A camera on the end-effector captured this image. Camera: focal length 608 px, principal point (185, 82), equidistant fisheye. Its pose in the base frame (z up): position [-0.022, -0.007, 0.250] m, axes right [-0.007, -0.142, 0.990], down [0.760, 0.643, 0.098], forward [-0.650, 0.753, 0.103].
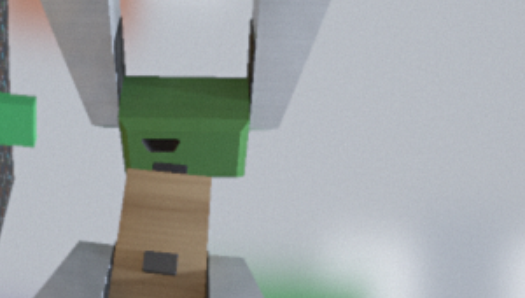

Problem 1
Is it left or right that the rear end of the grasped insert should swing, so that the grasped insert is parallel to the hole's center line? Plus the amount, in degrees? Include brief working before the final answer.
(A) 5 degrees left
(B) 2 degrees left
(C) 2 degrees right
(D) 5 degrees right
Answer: Tip at (170, 167)
20 mm back along its center line: (161, 249)
If it were straight, that would be at (165, 243)
The difference has a component of 3.4 px left
At about 4.91 px/mm, that's 3.4 / 4.91 = 0.7 mm
Its rear end leans asin(0.7 / 20) = 2° that way, so its tip points right
Final answer: C
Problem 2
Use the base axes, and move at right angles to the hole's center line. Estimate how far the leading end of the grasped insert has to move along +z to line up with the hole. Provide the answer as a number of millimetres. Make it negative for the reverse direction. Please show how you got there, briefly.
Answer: Move right ≈ -2.4 mm, along [0.03, -0.08, 1.00]
Move to the far side ≈ 0.4 mm, along [0.11, 0.99, 0.07]
z: -2.4 × 1.0 + 0.4 × 0.07 = -2.4 mm
Final answer: -2.4
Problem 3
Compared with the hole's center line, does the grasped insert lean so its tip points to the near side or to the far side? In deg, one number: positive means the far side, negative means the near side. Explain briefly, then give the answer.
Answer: Tip at (170, 167)
20 mm back along its center line: (161, 249)
If it were straight, that would be at (165, 243)
The difference has a component of 7.2 px to the far side
At about 2.52 px/mm, that's 7.2 / 2.52 = 2.9 mm
Its rear end leans asin(2.9 / 20) = 8° that way, so its tip points to the near side
Final answer: -8
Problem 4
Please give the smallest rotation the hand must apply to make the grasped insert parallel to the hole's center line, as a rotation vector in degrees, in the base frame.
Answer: [0, -1, -8]
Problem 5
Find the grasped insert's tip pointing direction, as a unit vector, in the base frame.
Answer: [-1.00, -0.04, 0.06]
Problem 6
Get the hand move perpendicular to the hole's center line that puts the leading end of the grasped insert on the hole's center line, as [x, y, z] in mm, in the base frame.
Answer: [0.0, 0.6, -2.3]
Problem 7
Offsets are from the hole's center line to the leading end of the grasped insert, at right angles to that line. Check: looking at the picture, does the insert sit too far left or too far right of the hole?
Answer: Too far right
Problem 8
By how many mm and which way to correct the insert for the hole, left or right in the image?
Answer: 2.4 mm left
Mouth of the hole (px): (161, 145)
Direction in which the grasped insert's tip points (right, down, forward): [0.08, -0.78, 0.62]
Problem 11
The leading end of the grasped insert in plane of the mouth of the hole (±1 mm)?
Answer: No
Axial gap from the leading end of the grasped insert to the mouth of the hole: 6.6 mm
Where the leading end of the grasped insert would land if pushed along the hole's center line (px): (171, 145)
